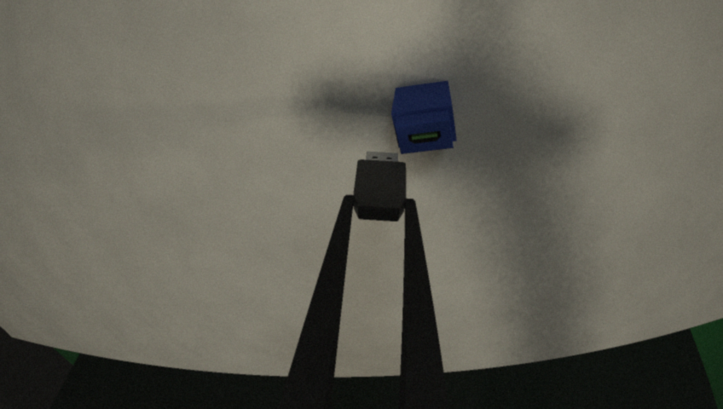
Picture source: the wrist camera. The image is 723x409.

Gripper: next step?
Swing the grasped workpiece's back end 4 deg to the left and 8 deg toward the viewer, pivoting on its leading end. Turn it 15 deg anticlockwise, as seen from its back end. Shift the grasped workpiece 18.0 mm to the right and 9.7 mm toward the viewer. Then slide it straight in.
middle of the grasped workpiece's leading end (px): [382, 155]
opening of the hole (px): [424, 137]
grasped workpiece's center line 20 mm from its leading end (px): [380, 186]
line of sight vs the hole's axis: 28 deg
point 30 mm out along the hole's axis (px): [424, 175]
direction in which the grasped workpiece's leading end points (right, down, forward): [0.08, -0.73, 0.68]
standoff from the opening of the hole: 2.9 mm
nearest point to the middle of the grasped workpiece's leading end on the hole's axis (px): [424, 140]
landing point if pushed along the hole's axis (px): [382, 152]
